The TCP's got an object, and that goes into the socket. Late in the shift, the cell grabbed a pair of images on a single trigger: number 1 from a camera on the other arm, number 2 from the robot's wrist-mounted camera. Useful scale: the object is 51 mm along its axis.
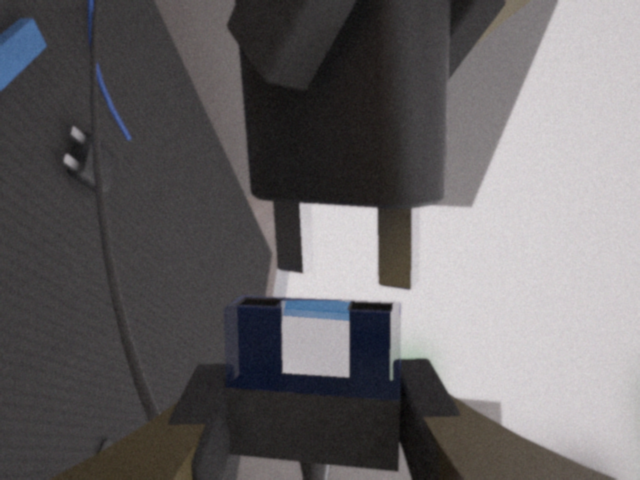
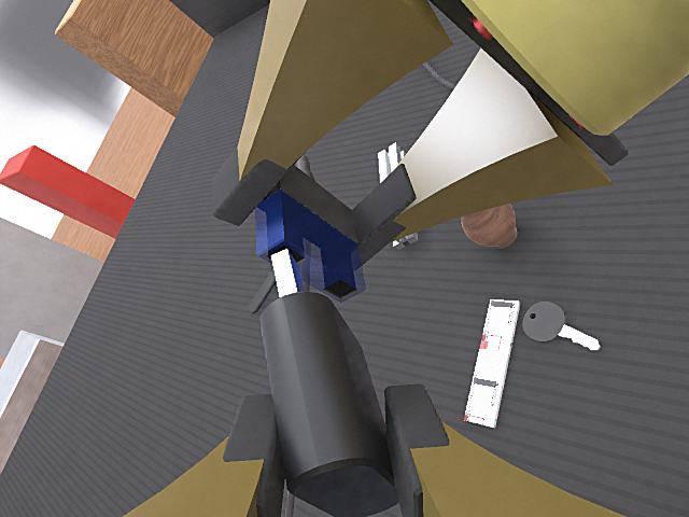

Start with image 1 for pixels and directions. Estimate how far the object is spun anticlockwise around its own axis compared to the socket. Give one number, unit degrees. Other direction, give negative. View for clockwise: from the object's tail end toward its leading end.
-20.1
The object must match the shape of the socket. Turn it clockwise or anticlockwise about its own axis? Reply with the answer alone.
anticlockwise
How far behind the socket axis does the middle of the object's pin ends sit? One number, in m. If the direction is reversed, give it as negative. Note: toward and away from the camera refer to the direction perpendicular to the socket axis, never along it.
-0.0009
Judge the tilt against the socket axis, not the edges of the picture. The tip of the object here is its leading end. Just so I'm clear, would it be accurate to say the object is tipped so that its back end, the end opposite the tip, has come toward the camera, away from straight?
Yes
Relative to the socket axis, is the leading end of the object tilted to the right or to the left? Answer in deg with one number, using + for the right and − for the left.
1.9
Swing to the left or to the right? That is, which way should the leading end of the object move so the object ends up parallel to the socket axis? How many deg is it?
left, 1.9°
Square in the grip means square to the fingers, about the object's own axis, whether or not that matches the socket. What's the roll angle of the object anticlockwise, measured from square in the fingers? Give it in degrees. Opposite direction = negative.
17.7
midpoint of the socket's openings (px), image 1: (313, 303)
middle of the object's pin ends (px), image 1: (344, 277)
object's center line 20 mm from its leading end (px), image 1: (340, 172)
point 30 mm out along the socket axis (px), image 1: (312, 146)
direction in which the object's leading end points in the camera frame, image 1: [0.04, 0.97, 0.26]
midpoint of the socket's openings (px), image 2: (315, 274)
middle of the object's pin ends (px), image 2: (302, 283)
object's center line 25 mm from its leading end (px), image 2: (323, 371)
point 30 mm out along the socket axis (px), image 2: (328, 382)
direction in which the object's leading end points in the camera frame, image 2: [-0.24, -0.74, 0.63]
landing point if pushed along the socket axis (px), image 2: (300, 265)
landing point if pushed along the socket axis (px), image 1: (344, 304)
